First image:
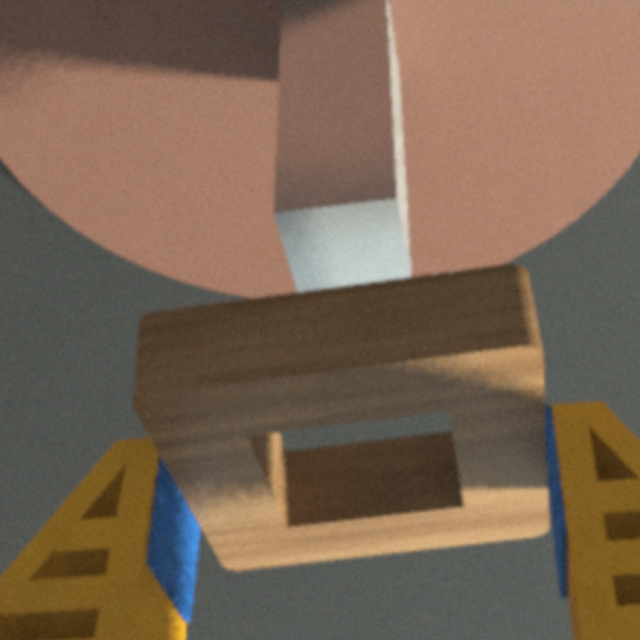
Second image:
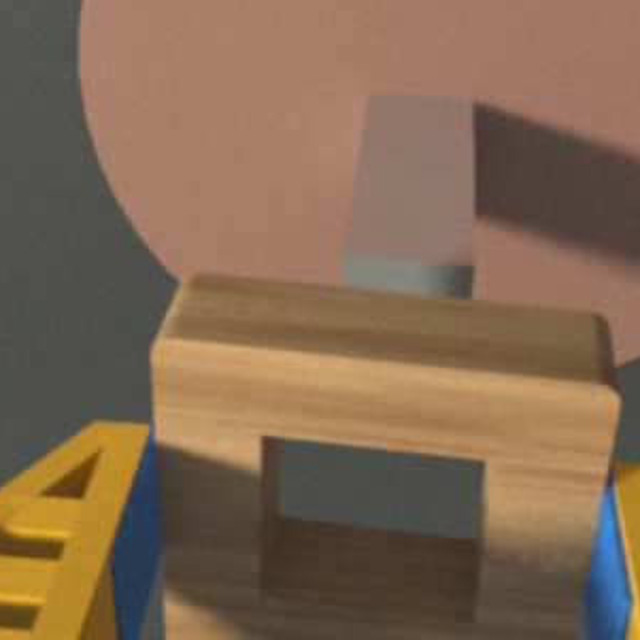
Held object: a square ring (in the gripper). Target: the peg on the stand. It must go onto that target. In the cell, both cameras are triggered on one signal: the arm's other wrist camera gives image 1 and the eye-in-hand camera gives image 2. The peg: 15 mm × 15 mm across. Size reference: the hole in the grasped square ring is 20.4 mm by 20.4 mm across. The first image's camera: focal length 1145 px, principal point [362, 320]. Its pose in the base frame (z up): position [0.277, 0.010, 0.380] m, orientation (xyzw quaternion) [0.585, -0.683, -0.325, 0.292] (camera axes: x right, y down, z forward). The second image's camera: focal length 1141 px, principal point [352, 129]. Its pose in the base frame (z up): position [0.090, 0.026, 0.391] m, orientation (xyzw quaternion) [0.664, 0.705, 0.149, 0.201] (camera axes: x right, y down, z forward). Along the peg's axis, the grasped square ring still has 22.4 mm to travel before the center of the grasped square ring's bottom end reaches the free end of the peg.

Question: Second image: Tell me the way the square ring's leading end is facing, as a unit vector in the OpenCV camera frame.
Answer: [0.12, -0.46, 0.88]
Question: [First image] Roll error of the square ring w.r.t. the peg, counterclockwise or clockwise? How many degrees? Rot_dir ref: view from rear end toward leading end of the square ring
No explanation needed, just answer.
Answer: 0°
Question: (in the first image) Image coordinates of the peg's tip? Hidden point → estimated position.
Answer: [344, 247]
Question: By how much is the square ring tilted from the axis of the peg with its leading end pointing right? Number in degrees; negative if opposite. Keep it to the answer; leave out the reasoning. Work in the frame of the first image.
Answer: -2
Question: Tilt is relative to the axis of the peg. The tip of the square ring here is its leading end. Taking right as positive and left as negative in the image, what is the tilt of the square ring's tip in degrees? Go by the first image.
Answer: -2°
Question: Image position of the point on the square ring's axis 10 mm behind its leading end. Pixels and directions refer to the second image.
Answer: [371, 531]
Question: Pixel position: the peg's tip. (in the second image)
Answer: [404, 313]
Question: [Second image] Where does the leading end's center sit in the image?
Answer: [381, 453]
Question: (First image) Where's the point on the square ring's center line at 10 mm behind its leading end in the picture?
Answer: [362, 472]
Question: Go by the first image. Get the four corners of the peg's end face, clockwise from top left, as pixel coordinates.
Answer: [273, 213], [397, 198], [411, 279], [297, 291]
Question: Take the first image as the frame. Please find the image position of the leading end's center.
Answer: [357, 394]
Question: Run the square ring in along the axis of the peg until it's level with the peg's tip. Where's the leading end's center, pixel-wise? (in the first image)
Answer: [354, 245]
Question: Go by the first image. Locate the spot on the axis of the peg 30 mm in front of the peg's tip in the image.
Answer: [347, 454]
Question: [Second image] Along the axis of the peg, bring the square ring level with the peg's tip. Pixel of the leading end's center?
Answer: [394, 313]
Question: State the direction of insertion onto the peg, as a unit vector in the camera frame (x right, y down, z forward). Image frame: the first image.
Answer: [-0.02, -0.79, 0.62]
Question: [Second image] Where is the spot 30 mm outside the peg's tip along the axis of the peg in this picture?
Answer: [389, 513]
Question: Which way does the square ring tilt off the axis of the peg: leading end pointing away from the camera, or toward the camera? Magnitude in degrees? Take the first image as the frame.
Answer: toward, 1°
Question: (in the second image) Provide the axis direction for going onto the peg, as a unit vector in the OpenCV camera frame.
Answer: [0.09, -0.48, 0.88]
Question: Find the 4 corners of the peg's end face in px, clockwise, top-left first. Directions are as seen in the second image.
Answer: [342, 255], [475, 265], [463, 369], [338, 358]
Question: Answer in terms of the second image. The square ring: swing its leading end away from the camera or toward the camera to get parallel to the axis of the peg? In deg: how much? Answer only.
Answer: toward, 1°
